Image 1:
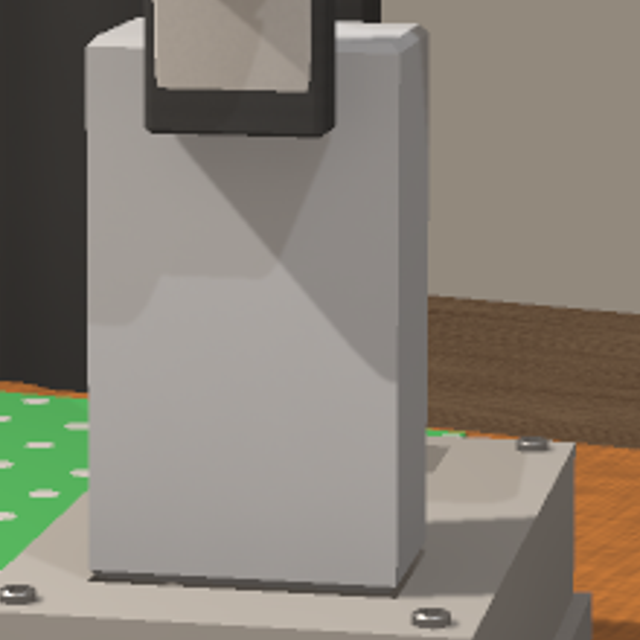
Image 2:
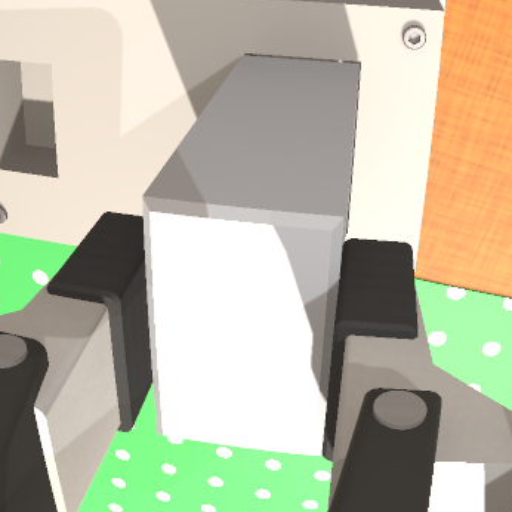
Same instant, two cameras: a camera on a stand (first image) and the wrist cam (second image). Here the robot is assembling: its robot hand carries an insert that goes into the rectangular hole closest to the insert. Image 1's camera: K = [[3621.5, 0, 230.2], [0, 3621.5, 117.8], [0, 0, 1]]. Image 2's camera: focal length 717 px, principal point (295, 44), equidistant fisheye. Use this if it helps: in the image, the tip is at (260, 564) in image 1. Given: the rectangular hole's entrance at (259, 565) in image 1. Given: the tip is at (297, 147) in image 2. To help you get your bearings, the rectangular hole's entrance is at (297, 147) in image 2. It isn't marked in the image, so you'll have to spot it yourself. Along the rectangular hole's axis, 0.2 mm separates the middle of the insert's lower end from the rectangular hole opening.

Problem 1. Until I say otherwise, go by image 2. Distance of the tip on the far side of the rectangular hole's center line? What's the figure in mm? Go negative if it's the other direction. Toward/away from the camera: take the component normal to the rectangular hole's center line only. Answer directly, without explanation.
0.0

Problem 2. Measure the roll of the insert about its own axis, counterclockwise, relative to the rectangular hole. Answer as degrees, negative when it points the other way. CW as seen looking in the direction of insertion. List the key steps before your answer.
Across its tip, its midline runs from (247, 143) to (347, 151)
Matched to the rectangular hole, that would run from (247, 143) to (347, 151)
So it's rolled about 0°
Answer: 0
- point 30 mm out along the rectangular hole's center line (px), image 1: (259, 328)
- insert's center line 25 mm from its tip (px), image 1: (260, 366)
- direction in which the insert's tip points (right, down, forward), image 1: [0.00, 0.99, 0.13]
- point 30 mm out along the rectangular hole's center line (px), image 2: (278, 213)
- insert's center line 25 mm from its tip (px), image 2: (281, 200)
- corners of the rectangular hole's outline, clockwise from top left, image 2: (244, 53), (361, 61), (347, 233), (240, 223)
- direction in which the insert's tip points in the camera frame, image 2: [0.11, -0.23, 0.97]
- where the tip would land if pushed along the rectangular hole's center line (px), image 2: (297, 147)
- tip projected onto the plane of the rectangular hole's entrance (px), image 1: (260, 565)
